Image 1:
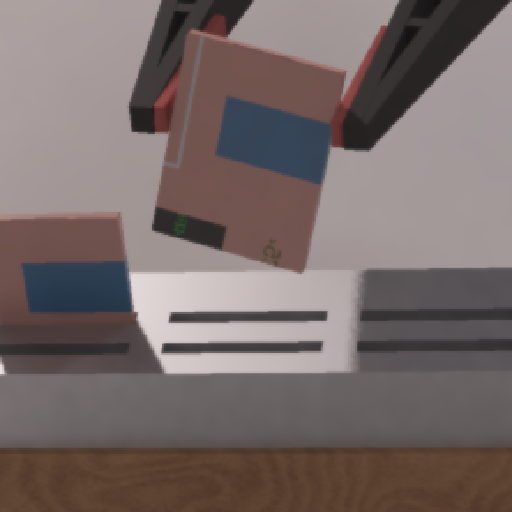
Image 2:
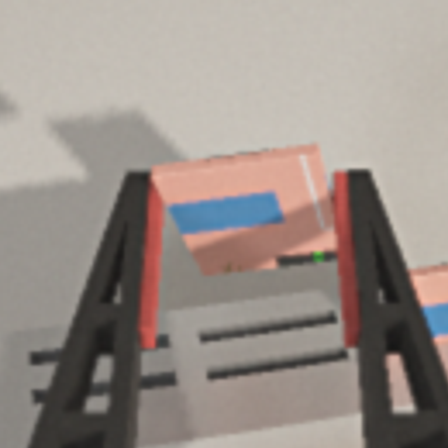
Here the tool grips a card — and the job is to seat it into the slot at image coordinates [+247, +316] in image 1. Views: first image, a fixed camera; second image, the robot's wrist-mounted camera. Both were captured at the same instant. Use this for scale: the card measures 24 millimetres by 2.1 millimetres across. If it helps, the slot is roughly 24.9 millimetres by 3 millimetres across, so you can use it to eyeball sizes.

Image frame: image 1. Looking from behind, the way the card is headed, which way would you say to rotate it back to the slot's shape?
Counterclockwise.

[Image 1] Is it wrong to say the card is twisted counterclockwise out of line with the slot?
Yes

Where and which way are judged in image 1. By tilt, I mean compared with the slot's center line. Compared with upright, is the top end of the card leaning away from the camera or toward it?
away

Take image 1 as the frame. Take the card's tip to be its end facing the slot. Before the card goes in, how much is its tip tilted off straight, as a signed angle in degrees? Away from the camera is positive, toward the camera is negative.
-9°

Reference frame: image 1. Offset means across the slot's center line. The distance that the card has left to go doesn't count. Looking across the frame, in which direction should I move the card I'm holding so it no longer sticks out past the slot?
To the right.

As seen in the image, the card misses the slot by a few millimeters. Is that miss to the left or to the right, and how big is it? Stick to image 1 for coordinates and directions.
To the left, 1.9 mm

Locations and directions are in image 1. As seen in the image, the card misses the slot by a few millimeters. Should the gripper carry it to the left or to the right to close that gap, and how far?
To the right, 1.9 mm

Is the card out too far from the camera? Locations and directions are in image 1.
No

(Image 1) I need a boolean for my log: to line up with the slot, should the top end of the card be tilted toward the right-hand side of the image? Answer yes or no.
no

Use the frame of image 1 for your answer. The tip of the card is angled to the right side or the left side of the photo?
It is angled to the left side.

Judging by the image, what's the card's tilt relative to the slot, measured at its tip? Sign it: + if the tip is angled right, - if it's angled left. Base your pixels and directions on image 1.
-16°
